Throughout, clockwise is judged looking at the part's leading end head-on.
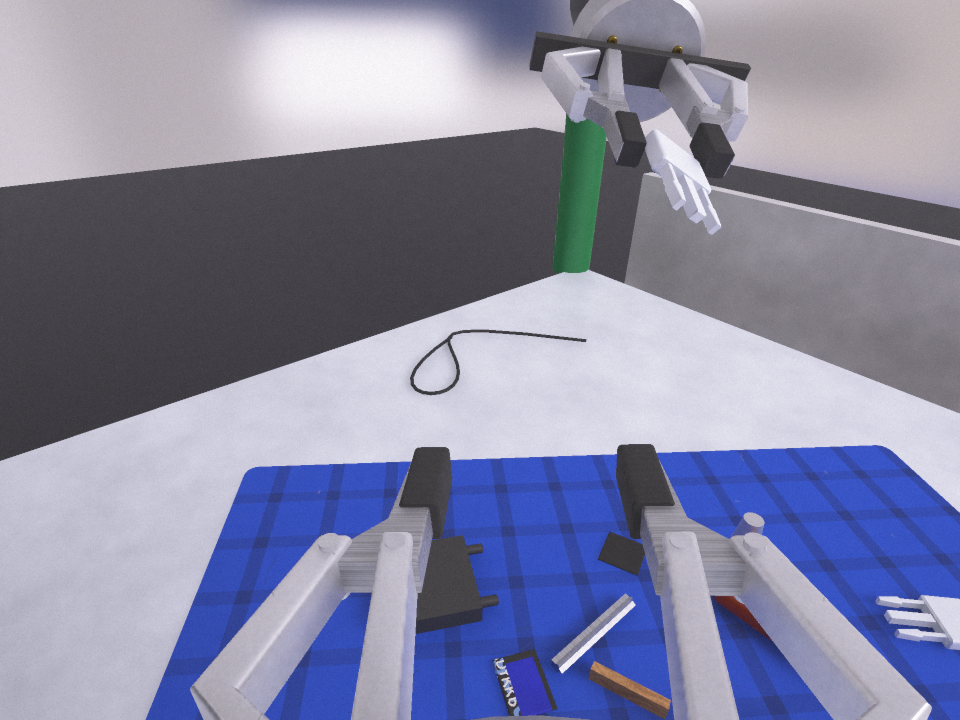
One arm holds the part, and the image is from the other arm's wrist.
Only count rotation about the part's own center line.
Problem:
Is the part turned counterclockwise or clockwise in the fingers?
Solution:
clockwise

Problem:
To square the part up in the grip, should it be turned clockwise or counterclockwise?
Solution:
counterclockwise

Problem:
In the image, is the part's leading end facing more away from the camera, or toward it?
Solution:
toward
